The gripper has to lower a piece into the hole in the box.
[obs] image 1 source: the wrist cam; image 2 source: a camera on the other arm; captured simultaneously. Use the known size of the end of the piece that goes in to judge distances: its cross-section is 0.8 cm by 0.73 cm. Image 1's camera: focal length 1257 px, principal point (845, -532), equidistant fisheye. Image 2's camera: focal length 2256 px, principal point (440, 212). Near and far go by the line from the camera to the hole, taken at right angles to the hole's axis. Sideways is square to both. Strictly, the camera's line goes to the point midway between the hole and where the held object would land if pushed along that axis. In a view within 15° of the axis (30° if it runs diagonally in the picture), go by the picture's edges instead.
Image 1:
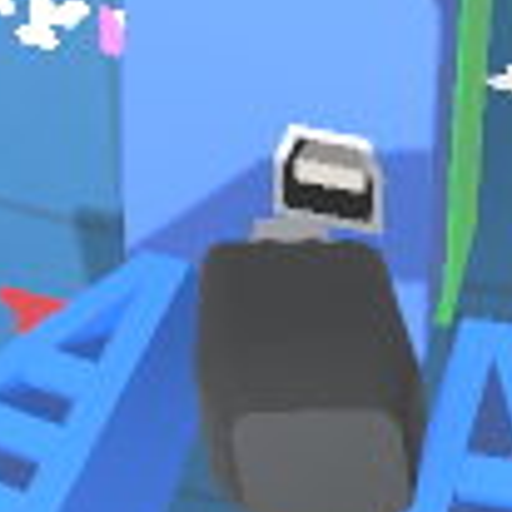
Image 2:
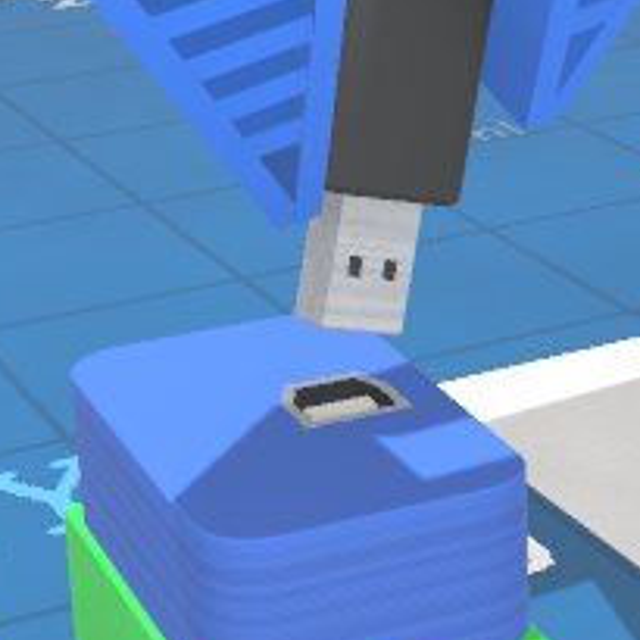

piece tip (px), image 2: (341, 324)
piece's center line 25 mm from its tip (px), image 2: (388, 44)
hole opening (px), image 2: (339, 398)
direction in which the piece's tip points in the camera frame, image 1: [-0.44, 0.23, 0.87]
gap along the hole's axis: 8.9 mm
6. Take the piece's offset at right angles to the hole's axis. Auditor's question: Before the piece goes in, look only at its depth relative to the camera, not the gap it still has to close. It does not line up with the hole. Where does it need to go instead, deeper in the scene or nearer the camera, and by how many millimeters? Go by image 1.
Nearer the camera, 4.2 mm
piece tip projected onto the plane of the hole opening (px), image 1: (315, 215)
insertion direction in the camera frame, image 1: [-0.16, 0.14, 0.98]
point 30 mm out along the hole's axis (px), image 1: (236, 341)
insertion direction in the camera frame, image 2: [0.03, 0.95, 0.32]
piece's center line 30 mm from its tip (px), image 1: (313, 417)
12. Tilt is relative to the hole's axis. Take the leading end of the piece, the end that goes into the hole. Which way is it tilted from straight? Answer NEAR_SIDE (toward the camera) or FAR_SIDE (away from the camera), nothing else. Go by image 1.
FAR_SIDE
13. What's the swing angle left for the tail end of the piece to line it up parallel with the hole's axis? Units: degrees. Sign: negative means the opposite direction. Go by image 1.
11
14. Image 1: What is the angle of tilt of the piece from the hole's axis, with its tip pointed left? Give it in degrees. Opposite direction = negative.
11
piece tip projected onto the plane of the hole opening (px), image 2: (345, 416)
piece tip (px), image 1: (292, 257)
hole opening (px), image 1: (327, 179)
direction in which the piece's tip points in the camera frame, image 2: [-0.17, 0.98, 0.08]
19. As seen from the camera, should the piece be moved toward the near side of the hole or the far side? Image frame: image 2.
far
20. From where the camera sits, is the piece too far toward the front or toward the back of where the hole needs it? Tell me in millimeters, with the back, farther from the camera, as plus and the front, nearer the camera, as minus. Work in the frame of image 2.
-4.2 mm
